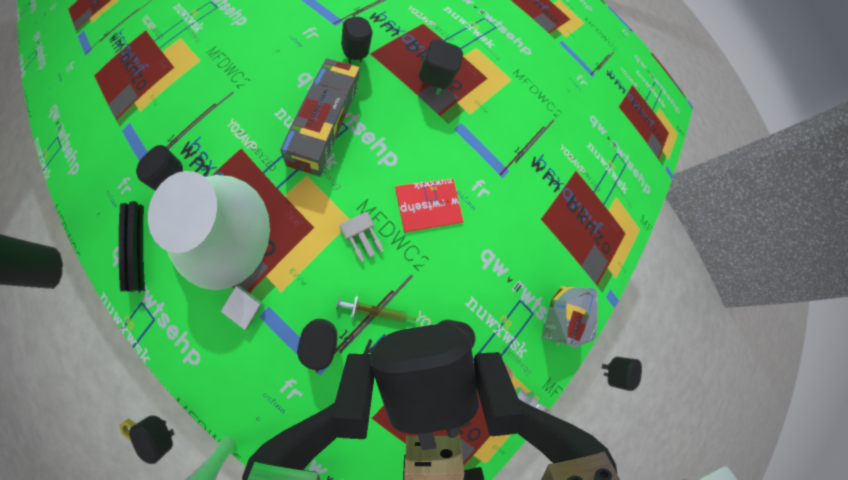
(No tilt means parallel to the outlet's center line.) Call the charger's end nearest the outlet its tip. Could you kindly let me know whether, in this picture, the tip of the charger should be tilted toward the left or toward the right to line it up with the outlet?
The tip should be tilted toward the left.
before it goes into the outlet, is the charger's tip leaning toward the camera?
yes
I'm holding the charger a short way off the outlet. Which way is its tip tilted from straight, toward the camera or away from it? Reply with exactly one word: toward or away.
toward
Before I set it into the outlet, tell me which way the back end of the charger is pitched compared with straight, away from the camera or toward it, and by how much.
Away from the camera by 2°
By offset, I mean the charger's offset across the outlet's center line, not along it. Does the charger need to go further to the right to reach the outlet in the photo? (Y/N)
N
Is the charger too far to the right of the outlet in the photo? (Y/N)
Y
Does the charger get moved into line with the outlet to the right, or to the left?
left
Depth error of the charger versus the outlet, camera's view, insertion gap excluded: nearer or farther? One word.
farther
